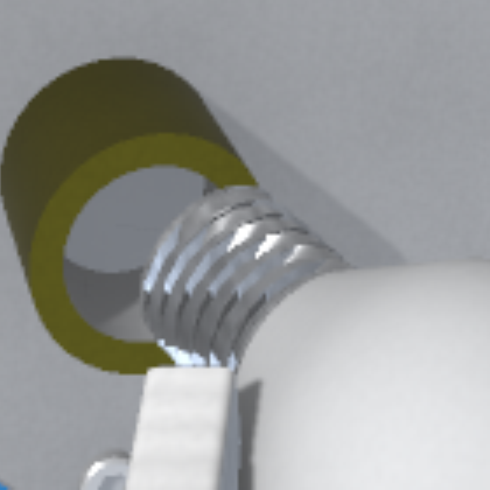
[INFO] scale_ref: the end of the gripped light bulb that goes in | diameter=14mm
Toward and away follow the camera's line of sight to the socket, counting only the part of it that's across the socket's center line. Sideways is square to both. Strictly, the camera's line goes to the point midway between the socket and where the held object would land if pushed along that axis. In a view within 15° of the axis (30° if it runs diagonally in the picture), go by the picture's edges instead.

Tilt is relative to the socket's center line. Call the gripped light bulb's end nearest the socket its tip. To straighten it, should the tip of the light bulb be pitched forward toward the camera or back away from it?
The tip should be pitched back away from the camera.
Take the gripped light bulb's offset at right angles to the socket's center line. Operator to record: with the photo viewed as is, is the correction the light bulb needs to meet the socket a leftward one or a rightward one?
Leftward
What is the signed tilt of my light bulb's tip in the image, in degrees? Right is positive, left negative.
-14°
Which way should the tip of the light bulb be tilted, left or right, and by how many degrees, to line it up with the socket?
Right, 14 degrees
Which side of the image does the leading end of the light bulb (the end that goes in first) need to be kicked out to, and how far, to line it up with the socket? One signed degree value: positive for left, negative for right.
-14°
